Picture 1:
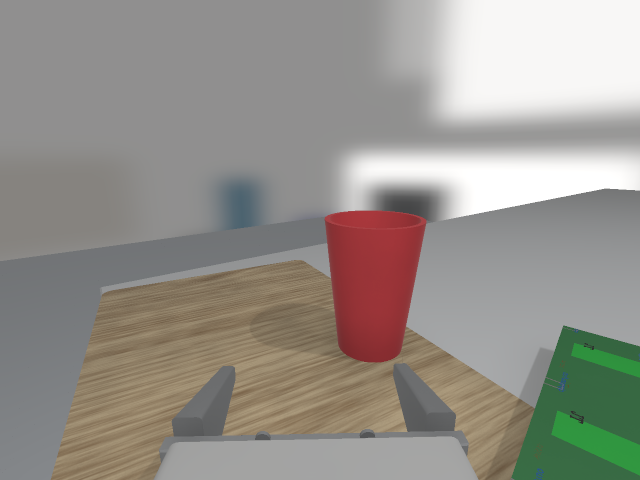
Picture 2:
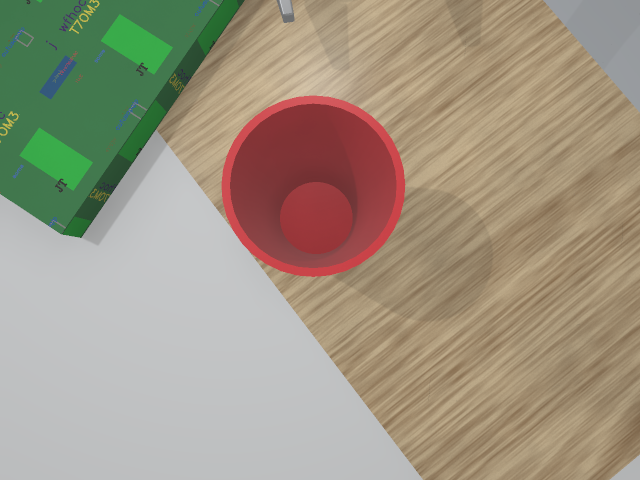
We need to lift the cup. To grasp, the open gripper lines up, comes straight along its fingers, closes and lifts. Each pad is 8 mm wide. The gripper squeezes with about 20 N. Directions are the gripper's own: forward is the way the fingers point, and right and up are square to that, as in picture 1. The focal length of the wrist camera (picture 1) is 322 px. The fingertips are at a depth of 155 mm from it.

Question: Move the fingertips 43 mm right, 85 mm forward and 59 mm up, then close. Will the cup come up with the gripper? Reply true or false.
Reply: false

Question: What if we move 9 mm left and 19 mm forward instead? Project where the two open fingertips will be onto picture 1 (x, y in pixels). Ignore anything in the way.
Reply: [226, 350] and [368, 347]

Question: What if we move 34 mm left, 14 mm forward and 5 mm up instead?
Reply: [174, 348] and [322, 346]

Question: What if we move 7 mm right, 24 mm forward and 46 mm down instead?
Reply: [261, 413] and [391, 411]

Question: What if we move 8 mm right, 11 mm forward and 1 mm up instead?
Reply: [255, 357] and [402, 354]

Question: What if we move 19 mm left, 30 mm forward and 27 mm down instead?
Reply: [218, 380] and [347, 377]

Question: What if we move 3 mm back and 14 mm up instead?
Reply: [231, 350] and [396, 348]

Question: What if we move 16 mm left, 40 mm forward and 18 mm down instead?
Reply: [226, 356] and [350, 354]

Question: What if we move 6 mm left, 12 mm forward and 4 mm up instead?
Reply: [229, 350] and [377, 348]
